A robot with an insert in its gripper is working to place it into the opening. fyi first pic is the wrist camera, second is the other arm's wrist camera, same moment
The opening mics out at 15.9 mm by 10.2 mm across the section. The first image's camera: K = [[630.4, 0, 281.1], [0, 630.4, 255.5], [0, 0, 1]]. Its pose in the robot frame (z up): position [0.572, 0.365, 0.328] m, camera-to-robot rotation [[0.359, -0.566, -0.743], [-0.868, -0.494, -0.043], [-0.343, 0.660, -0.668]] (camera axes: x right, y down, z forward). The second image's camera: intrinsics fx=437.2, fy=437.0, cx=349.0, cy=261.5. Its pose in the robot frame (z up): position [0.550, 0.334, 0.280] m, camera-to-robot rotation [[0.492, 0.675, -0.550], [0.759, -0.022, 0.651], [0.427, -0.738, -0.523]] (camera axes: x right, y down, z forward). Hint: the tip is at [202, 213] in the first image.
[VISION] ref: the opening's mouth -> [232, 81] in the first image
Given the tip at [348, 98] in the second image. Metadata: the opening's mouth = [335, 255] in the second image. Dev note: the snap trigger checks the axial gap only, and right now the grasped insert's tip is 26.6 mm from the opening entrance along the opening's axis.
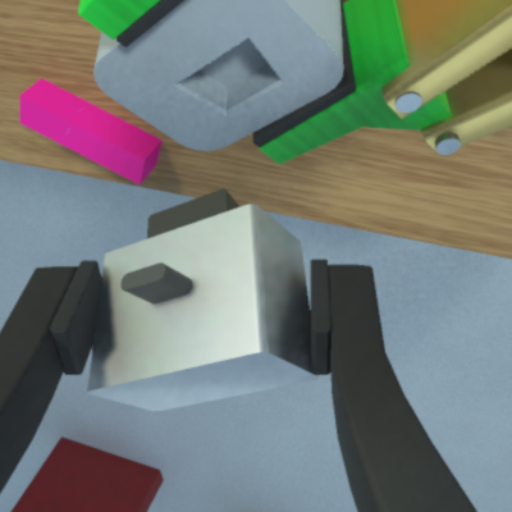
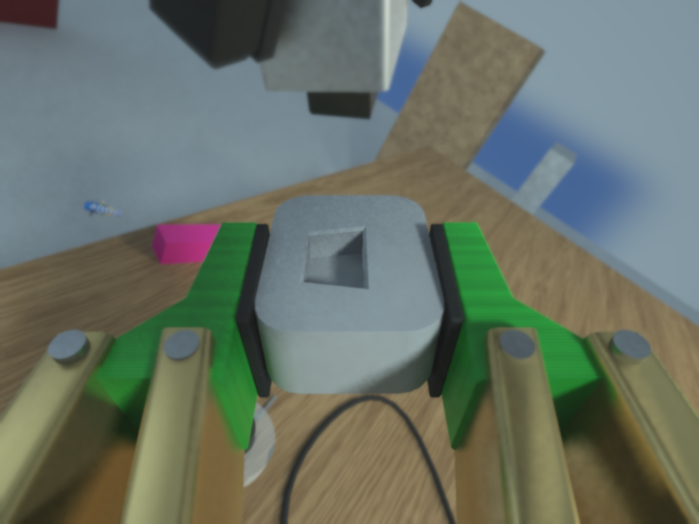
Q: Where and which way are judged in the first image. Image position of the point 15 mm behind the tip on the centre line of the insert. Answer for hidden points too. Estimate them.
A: [202, 306]
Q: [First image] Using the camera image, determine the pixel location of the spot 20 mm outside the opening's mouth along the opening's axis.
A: [226, 178]
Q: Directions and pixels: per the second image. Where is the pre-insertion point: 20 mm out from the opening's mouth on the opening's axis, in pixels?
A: [332, 149]
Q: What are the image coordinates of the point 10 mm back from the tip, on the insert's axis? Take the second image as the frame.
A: [342, 19]
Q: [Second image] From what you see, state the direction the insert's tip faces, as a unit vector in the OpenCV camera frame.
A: [0.06, 0.73, 0.68]
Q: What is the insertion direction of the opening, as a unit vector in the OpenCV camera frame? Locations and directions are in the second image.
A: [0.00, 0.76, 0.65]
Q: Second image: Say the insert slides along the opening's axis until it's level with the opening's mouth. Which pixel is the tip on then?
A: [348, 246]
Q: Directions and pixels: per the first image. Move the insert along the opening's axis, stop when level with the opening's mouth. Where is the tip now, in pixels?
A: [213, 80]
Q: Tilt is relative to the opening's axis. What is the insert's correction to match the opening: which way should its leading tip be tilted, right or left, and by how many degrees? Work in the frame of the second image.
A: Left, 4 degrees
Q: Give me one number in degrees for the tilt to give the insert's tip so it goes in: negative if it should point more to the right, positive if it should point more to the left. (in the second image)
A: +4°
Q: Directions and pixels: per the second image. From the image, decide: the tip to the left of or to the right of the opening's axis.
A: Right
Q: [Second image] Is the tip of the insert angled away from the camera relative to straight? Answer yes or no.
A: yes
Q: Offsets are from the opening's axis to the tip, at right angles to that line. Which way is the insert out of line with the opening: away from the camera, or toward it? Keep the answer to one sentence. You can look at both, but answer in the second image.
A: It is out of line away from the camera.
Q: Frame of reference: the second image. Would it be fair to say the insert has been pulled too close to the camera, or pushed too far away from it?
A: pushed
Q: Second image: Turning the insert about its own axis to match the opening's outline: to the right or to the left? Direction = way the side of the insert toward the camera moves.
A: Right
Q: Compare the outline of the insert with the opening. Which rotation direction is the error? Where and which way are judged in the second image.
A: Clockwise
